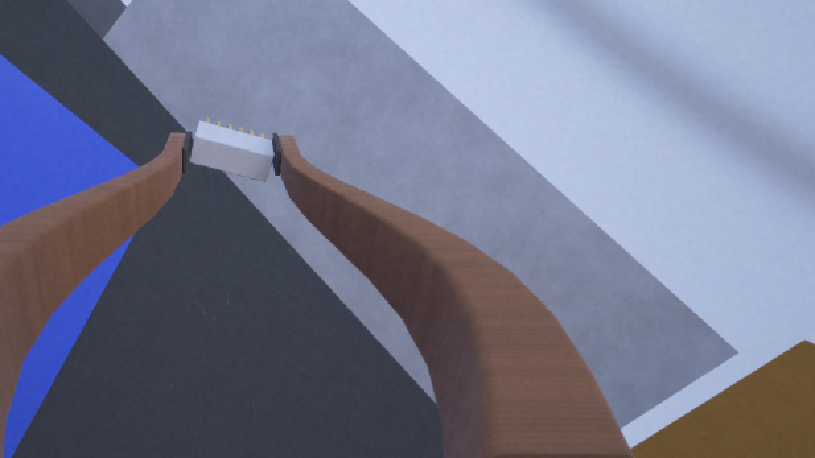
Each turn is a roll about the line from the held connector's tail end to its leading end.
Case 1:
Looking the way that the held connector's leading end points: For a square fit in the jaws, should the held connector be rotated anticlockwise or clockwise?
anticlockwise
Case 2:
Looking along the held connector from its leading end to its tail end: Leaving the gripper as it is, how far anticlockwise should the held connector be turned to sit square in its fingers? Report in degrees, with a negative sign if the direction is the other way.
-14
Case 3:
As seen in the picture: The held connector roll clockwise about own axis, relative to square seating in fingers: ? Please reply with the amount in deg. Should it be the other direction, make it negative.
14
